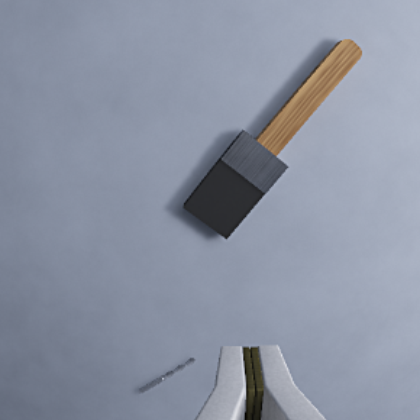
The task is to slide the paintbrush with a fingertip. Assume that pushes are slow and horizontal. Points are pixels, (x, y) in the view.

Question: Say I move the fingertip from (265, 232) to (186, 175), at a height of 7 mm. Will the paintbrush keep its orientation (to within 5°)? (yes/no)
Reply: no
